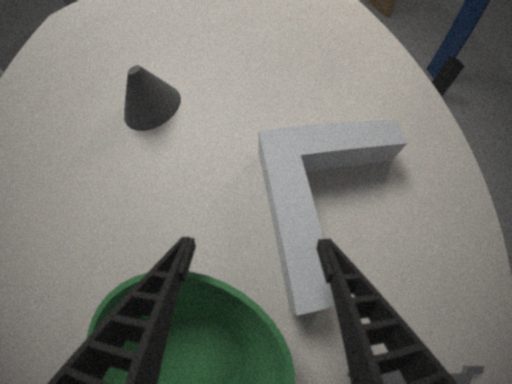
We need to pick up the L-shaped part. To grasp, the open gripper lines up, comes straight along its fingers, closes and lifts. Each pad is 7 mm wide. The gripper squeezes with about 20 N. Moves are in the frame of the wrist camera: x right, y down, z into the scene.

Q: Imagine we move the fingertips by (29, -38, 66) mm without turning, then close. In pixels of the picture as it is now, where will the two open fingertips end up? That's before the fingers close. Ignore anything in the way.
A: (254, 174) and (332, 176)

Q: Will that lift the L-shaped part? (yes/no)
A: yes

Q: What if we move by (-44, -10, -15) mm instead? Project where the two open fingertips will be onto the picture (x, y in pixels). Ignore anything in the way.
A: (105, 222) and (225, 228)

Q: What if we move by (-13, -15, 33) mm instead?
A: (188, 208) and (284, 210)

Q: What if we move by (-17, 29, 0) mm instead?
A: (169, 291) and (282, 297)

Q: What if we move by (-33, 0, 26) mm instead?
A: (156, 231) and (252, 235)

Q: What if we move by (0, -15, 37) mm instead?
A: (209, 206) and (303, 208)
